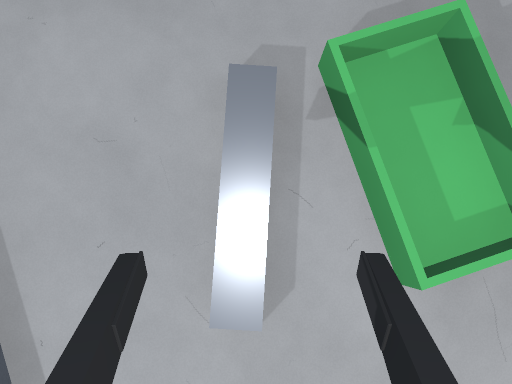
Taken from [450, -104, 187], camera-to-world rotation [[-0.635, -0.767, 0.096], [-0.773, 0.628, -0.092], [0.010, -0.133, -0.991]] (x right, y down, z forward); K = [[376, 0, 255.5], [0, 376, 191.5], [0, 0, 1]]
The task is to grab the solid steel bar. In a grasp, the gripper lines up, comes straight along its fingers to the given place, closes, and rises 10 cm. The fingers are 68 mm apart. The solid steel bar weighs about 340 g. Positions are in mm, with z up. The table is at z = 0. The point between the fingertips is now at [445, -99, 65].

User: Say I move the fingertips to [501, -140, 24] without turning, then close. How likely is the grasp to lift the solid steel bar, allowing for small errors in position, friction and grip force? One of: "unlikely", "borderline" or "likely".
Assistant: unlikely

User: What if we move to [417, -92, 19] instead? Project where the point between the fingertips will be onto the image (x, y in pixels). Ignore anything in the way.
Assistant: [281, 320]
